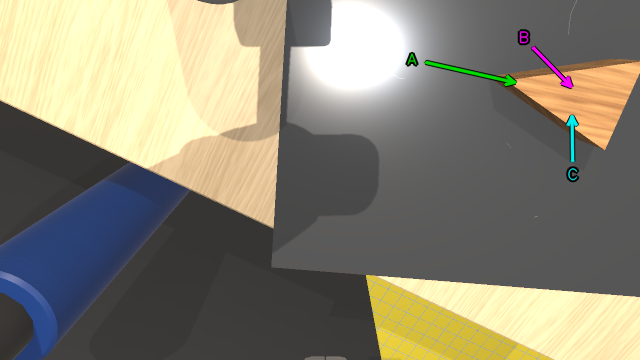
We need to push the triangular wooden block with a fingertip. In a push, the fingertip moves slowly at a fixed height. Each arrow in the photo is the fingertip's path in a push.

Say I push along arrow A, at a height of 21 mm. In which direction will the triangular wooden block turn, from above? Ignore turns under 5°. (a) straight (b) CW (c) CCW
a
